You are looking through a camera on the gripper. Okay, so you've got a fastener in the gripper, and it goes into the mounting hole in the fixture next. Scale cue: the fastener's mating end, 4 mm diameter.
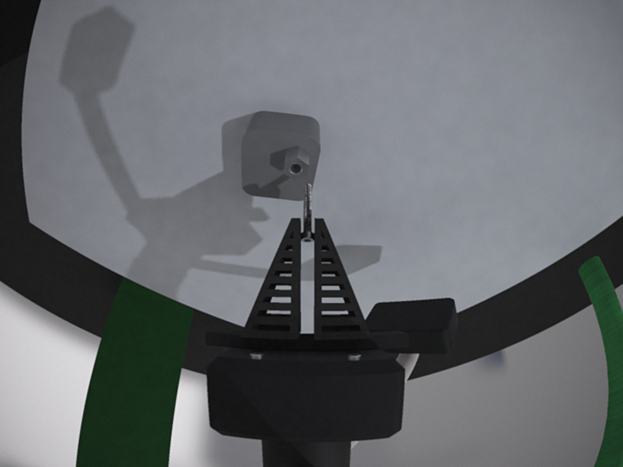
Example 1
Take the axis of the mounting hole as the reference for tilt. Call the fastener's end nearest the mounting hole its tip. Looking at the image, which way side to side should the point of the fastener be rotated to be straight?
Right
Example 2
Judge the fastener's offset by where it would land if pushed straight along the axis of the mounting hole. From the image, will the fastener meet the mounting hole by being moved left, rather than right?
Yes
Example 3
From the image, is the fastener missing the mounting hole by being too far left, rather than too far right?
No
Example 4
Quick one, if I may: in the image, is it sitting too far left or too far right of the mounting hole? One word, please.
right
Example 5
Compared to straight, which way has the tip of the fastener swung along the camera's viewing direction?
Toward the camera
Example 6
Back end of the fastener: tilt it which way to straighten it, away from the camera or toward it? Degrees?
Toward the camera, 17.7°
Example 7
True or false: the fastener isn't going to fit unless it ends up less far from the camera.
True
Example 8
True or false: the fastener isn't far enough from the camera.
False
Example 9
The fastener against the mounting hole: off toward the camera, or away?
away
